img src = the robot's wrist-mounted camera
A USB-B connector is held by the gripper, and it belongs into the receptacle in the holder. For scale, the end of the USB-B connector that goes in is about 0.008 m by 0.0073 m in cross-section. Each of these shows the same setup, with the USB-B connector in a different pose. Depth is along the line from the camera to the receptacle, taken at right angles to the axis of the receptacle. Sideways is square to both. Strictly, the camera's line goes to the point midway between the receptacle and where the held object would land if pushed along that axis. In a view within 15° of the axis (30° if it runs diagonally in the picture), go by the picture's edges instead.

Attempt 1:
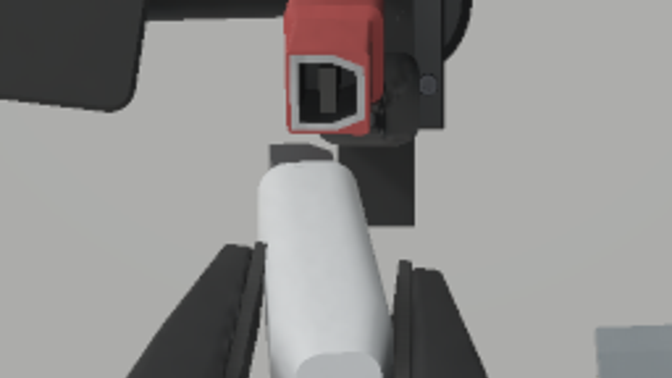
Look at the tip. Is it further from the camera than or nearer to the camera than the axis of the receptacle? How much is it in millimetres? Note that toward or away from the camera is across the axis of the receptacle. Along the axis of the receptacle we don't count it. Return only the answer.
0 mm
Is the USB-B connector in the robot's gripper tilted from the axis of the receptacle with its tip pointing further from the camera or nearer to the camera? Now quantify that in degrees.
further, 4°
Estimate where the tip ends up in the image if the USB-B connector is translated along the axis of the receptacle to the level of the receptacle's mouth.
(316, 94)

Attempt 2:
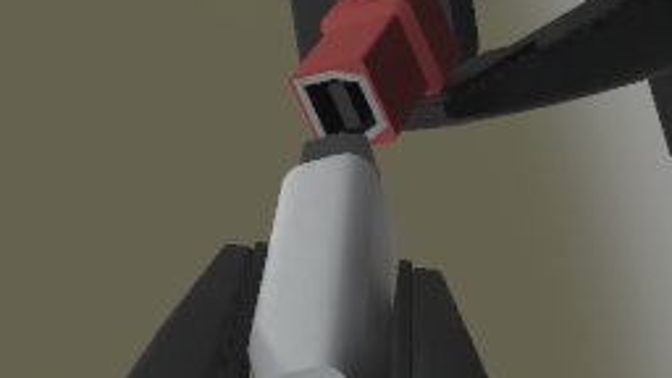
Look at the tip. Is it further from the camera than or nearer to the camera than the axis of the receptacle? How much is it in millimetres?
nearer, 4 mm
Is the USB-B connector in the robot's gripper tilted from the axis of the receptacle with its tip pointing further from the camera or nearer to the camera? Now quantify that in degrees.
further, 17°
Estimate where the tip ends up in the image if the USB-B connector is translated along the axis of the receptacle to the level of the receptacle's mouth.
(383, 107)

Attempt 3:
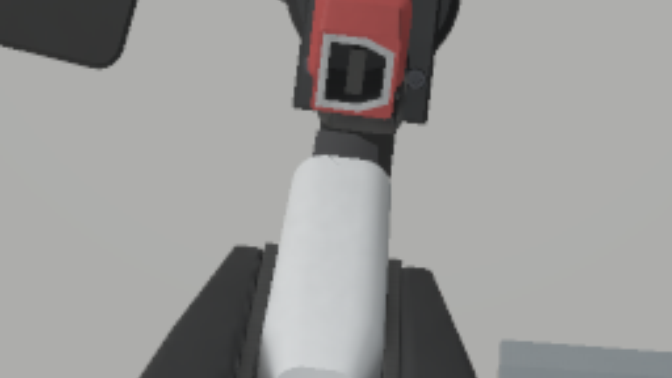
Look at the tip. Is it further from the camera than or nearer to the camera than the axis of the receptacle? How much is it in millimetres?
0 mm
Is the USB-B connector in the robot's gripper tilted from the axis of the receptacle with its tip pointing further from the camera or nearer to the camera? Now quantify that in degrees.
0°
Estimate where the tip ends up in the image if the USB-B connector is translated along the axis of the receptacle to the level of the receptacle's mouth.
(355, 74)

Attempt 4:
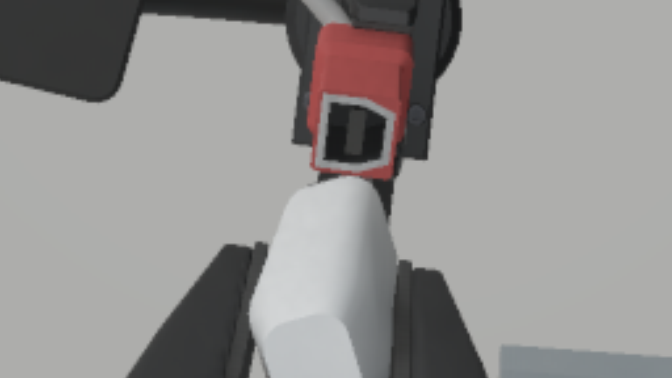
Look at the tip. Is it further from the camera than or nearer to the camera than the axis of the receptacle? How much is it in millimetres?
nearer, 2 mm
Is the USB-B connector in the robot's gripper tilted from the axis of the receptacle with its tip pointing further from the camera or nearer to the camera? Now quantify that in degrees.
further, 11°
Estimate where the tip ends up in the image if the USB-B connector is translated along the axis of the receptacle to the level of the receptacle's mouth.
(357, 123)
